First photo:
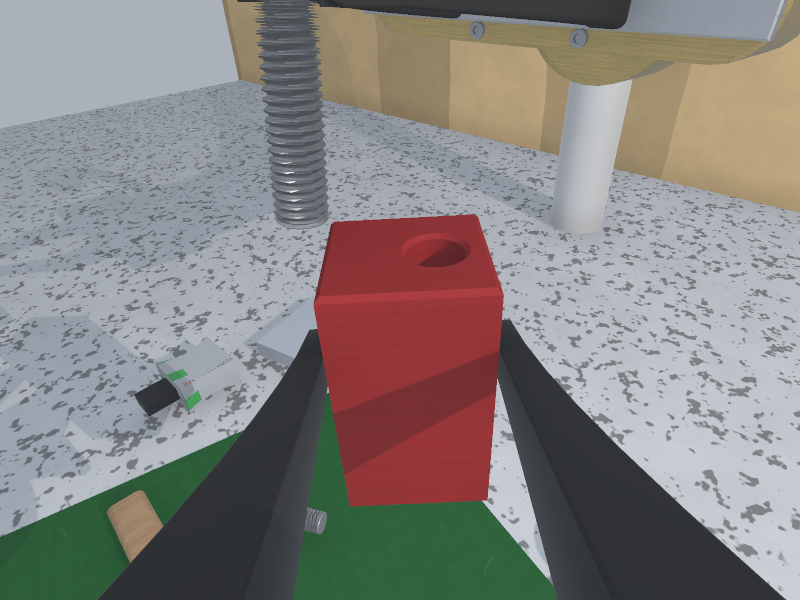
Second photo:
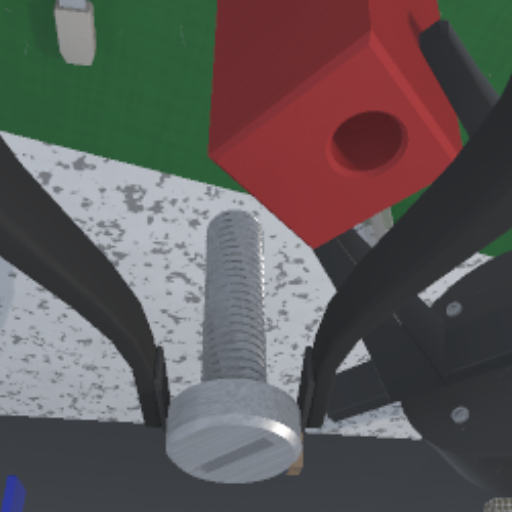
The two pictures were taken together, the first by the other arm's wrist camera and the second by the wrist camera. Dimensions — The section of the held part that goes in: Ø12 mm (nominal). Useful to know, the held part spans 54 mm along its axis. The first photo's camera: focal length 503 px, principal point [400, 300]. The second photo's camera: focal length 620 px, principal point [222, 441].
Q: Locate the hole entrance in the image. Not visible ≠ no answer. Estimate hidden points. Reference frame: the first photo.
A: [435, 249]

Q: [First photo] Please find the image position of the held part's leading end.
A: [302, 219]

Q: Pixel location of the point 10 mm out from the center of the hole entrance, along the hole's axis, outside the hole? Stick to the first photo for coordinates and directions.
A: [435, 206]

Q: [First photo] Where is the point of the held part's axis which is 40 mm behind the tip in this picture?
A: [286, 10]

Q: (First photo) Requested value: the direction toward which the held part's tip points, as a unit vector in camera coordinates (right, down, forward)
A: [-0.03, 0.85, 0.52]

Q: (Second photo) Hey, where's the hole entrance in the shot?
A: [366, 146]

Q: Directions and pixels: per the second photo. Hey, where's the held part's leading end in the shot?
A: [234, 231]

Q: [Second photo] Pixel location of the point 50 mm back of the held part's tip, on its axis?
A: [233, 437]

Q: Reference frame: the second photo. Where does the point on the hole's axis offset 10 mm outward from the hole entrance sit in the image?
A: [369, 185]

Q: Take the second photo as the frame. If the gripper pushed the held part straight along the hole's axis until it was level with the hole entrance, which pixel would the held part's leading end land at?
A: [235, 207]

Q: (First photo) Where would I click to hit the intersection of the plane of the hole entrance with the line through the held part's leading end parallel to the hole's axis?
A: [307, 245]

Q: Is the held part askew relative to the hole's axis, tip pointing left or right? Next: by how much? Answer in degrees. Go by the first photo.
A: Left, 5°

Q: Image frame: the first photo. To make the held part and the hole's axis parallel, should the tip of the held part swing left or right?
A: Right

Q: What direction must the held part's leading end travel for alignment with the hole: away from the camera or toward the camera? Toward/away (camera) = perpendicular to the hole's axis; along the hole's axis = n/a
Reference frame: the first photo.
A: Toward

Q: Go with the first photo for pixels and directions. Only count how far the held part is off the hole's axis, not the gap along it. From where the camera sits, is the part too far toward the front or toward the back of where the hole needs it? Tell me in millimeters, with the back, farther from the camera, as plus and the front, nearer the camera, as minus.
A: +7.3 mm

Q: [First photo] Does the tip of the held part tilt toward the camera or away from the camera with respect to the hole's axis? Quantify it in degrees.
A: Toward, 3°

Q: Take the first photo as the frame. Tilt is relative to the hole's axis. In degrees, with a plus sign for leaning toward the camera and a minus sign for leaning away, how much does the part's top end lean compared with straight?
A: -3°

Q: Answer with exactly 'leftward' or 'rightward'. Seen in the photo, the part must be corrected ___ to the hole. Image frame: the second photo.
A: rightward

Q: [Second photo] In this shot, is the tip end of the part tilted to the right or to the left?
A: It's tilted to the left.

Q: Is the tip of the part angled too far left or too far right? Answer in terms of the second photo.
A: Too far left
